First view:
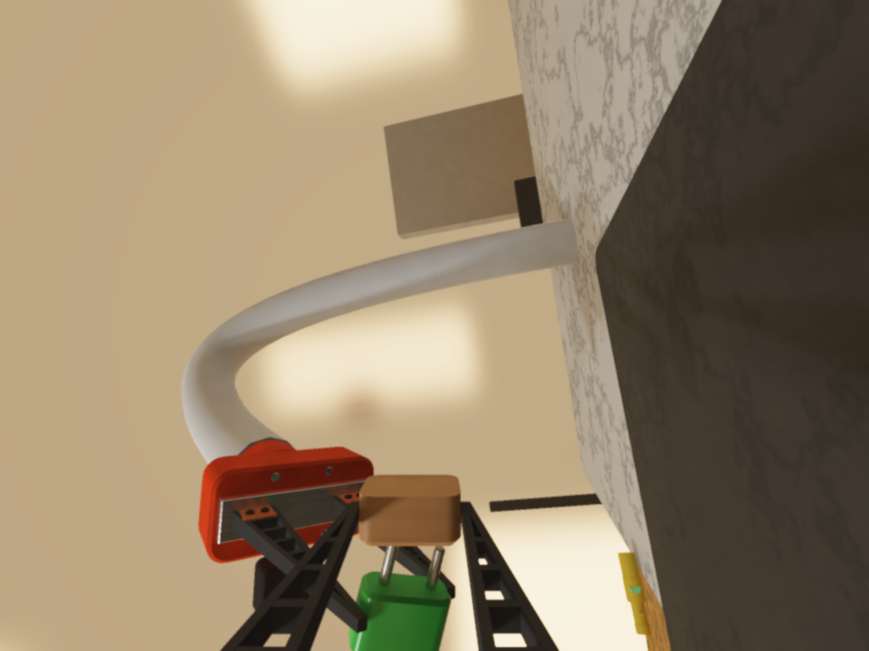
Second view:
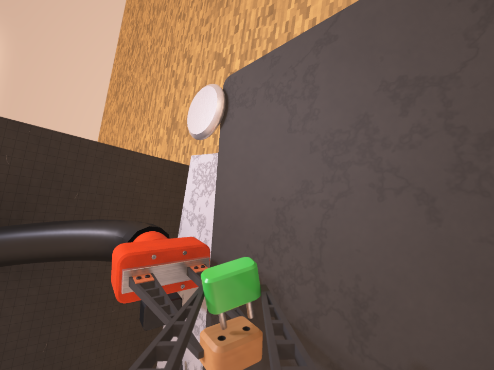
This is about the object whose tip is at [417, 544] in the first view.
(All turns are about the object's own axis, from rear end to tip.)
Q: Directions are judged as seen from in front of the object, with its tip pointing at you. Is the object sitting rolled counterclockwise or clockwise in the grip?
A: clockwise

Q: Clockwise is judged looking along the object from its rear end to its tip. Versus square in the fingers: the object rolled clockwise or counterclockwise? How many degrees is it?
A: 21° counterclockwise

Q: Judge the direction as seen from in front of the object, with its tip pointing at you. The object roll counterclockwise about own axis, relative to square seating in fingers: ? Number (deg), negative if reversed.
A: -21
